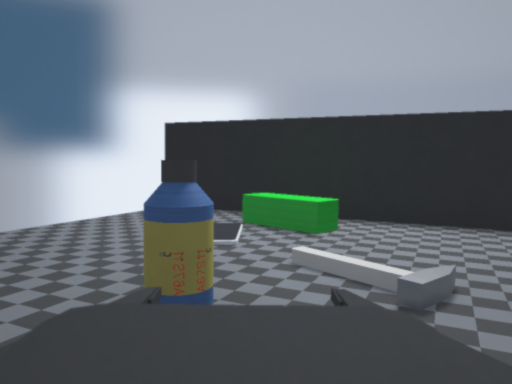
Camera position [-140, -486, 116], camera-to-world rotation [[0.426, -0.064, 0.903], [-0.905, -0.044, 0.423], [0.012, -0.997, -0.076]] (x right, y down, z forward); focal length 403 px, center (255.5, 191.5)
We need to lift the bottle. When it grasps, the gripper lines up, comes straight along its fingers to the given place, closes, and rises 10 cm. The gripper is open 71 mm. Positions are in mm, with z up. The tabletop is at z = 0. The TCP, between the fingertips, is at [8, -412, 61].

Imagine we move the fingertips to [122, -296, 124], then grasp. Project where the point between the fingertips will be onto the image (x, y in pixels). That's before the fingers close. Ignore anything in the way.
[179, 150]

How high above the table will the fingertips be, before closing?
124 mm

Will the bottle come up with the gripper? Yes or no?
No

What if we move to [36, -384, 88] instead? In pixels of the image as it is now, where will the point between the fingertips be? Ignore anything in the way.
[221, 216]

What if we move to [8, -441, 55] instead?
[311, 319]

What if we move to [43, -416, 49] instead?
[284, 297]
